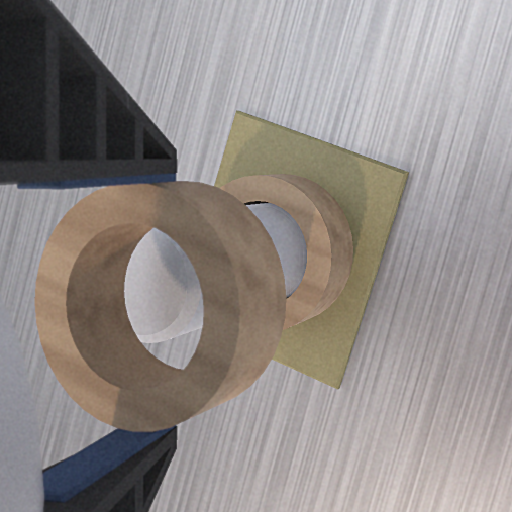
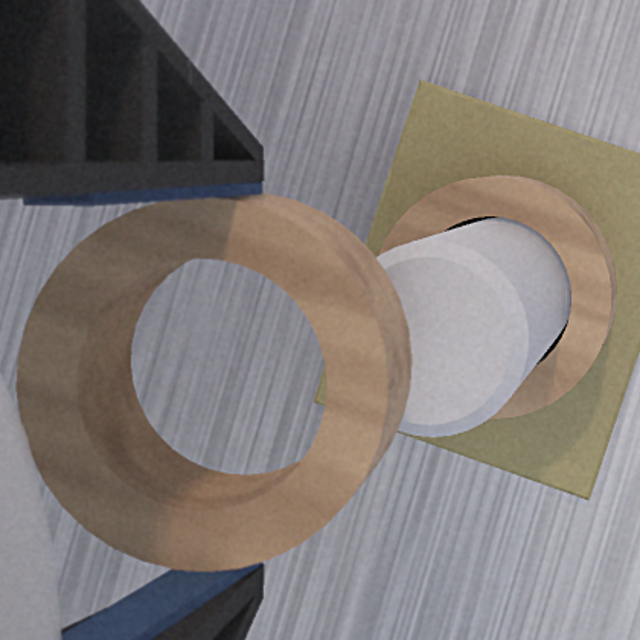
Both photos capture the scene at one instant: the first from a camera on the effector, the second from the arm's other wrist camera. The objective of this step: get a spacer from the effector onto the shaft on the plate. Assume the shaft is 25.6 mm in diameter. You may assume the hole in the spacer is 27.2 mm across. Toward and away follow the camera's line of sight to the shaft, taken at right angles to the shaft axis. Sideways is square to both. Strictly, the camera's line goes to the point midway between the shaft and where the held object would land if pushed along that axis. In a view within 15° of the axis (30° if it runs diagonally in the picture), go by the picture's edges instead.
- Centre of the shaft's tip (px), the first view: (140, 281)
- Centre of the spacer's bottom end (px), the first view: (186, 293)
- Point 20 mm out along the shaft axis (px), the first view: (73, 297)
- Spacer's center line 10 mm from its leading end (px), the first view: (151, 302)
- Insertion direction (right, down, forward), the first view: [0.31, 0.00, 0.95]
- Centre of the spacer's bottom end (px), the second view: (243, 361)
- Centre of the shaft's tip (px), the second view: (428, 340)
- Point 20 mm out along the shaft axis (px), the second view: (391, 366)
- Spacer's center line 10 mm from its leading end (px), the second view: (216, 376)
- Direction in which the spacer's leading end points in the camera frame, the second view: [0.03, -0.01, 1.00]
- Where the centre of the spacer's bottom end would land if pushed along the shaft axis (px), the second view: (280, 344)
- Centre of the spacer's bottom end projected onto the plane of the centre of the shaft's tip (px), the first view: (225, 282)

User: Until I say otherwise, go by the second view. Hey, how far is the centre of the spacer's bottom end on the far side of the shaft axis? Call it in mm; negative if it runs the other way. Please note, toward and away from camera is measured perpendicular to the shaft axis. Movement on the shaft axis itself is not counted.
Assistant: +17.3

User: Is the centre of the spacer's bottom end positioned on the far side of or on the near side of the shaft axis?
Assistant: Far side

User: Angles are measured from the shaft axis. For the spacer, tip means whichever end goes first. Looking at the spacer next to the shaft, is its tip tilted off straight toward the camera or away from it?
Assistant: Its tip is tilted off away from the camera.

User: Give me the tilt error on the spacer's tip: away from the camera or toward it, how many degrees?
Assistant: Away from the camera, 2.0°

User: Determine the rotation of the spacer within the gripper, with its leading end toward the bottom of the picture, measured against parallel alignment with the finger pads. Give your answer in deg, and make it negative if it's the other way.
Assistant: -0.6
